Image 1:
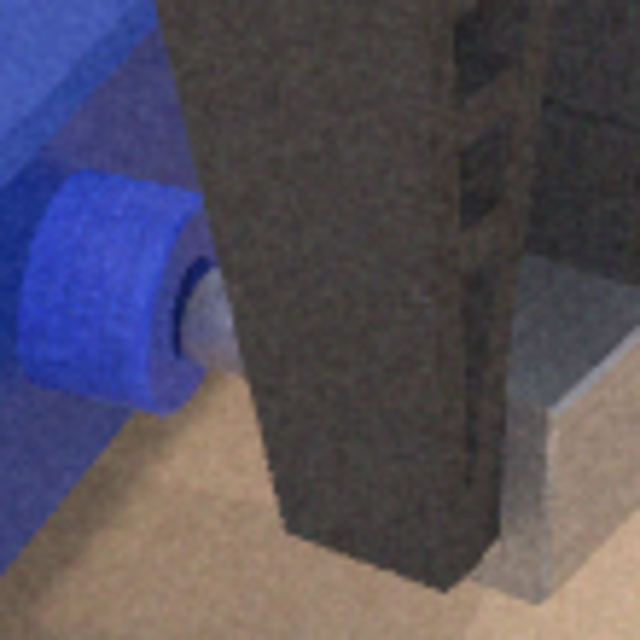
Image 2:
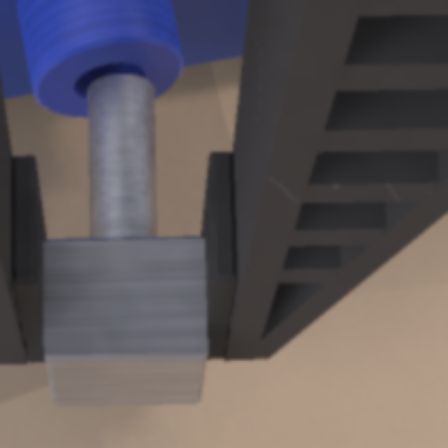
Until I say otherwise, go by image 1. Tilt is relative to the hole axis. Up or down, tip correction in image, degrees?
Down 5.4°
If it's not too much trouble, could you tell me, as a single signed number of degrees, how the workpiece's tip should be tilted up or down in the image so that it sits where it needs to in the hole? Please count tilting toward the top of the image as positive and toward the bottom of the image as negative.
-5.4°
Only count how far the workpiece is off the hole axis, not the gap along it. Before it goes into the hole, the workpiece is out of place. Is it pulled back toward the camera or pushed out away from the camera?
Pushed out
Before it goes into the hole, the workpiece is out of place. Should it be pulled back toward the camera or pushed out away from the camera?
Pulled back
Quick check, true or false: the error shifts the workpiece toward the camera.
False
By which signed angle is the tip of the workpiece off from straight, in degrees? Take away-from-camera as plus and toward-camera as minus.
+8.3°
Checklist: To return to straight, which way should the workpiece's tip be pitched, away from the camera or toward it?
The tip should be pitched 8.3° toward the camera.
